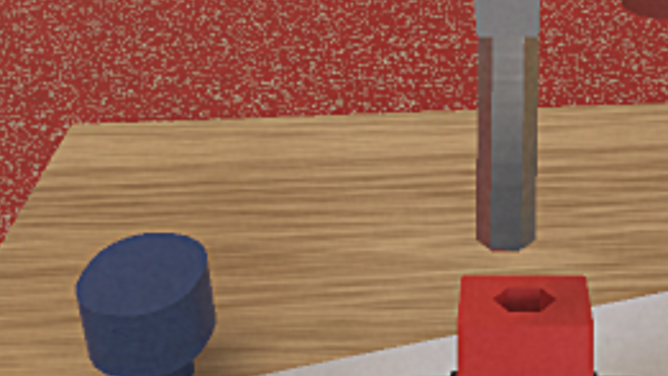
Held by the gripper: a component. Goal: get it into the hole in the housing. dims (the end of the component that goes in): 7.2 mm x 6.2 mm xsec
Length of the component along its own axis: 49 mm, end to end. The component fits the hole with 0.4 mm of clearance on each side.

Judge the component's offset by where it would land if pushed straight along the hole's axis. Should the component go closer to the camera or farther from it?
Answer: Farther
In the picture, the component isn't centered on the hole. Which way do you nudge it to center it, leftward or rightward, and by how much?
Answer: Rightward, 2 mm
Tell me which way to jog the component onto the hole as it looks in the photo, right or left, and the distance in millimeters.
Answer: Right, 2 millimeters
